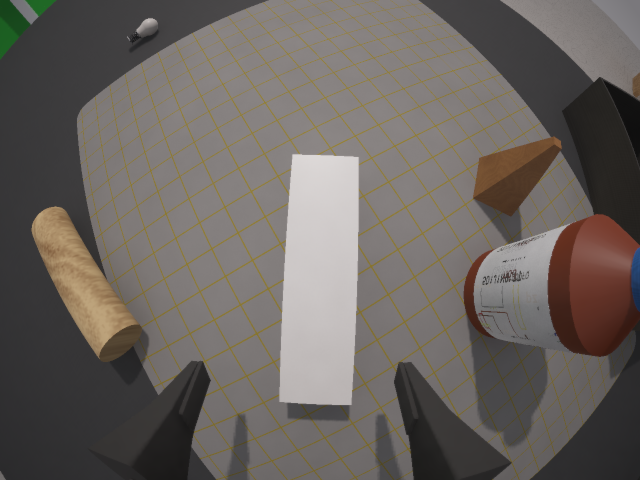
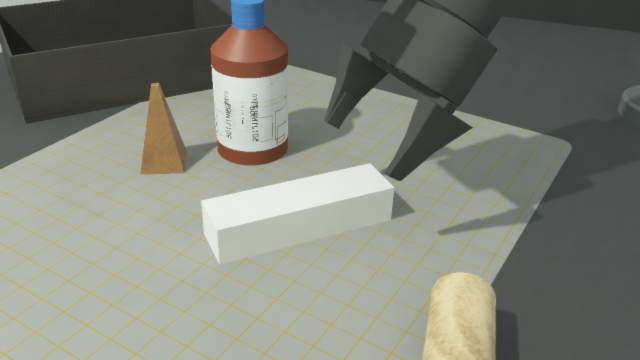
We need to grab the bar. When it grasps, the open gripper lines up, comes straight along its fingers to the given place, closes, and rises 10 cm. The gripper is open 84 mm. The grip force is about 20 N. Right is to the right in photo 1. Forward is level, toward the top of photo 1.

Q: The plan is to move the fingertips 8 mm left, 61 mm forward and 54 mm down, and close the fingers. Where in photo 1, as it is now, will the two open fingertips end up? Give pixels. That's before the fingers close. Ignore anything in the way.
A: [228, 254] and [360, 252]

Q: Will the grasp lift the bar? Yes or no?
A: Yes

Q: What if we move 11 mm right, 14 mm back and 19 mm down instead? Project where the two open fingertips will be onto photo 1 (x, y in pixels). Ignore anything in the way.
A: [243, 389] and [406, 386]

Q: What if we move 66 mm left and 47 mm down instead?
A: [147, 341] and [265, 351]
